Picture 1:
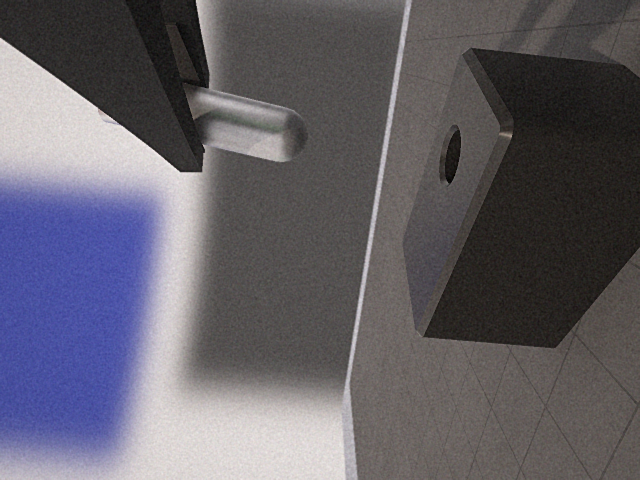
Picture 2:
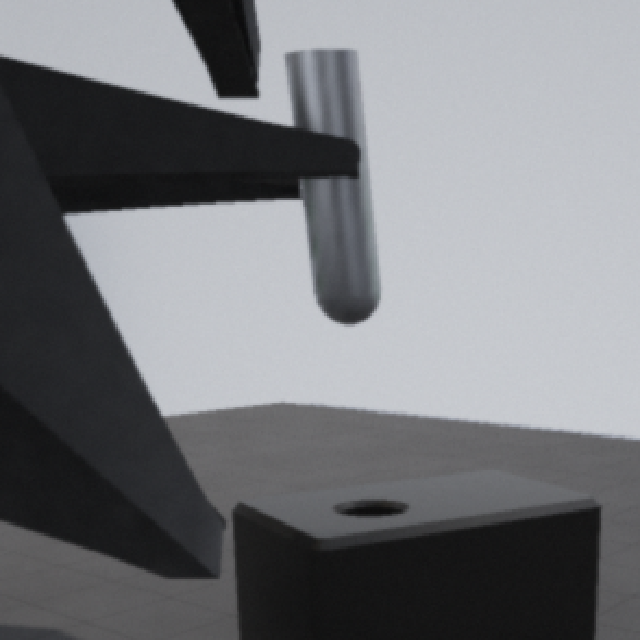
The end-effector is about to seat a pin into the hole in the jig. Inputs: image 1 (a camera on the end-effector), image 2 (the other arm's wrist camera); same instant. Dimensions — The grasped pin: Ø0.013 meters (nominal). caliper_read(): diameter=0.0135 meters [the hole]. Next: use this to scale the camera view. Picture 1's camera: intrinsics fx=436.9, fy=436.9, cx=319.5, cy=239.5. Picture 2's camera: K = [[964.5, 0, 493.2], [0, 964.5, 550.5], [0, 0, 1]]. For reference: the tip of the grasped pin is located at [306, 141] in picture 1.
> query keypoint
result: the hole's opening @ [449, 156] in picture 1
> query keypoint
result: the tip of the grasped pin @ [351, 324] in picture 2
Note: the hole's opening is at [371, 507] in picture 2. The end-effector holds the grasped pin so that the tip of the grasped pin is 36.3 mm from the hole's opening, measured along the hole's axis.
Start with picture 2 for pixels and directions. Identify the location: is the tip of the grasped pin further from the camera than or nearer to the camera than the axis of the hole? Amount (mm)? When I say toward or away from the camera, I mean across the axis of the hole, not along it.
further, 1.6 mm
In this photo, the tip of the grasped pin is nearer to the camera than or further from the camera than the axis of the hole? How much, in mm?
further, 1.6 mm
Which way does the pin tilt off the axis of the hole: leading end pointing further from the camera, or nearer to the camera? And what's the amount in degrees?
further, 6 degrees
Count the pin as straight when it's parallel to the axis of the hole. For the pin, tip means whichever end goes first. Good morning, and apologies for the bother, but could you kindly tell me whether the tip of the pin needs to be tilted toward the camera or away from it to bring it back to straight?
Toward
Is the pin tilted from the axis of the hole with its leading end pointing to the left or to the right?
right
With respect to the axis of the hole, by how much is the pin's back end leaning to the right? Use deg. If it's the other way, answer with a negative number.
-5
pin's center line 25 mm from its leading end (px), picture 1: [204, 116]
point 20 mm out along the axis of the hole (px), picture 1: [371, 148]
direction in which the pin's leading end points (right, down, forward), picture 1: [0.97, 0.21, 0.09]
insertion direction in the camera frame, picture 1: [0.99, 0.09, 0.04]
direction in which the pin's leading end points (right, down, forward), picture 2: [0.06, 0.93, 0.37]
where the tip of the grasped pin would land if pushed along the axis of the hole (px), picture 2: [356, 506]
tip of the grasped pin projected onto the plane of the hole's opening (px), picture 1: [453, 155]
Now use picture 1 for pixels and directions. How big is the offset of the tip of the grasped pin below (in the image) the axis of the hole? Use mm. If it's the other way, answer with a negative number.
-0.3
